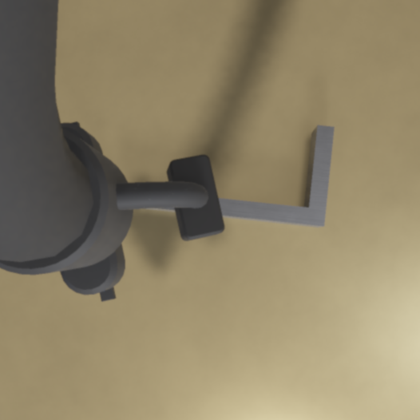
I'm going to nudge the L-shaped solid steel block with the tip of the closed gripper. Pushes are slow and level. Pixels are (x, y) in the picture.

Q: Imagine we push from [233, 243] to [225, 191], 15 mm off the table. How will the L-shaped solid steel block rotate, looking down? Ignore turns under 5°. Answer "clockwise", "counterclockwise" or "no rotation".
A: clockwise
